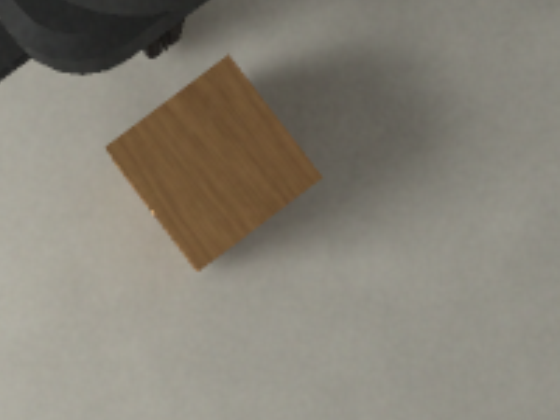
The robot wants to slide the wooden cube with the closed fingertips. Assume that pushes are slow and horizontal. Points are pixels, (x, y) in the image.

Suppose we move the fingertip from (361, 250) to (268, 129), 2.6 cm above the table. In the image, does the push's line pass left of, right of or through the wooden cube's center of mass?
Right of it

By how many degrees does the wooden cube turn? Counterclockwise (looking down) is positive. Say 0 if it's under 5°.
37
